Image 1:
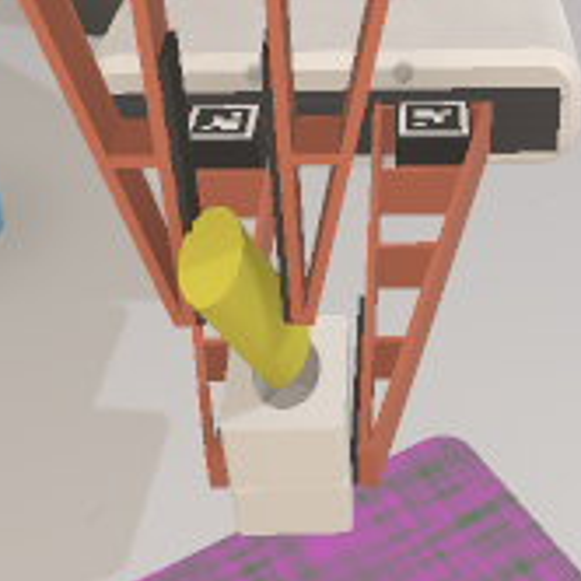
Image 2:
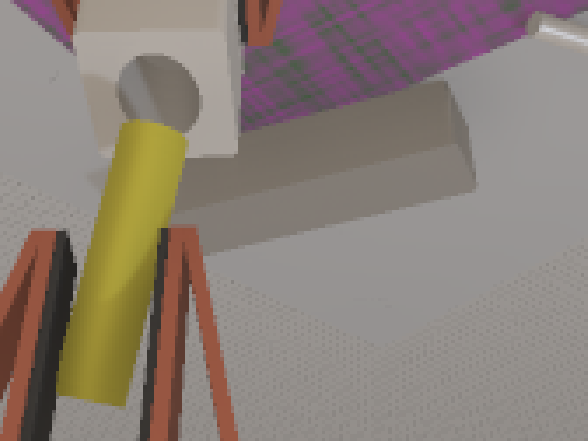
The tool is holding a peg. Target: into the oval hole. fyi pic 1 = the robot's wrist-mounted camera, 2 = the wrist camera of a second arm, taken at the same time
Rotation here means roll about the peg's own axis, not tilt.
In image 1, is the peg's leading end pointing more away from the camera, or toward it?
away
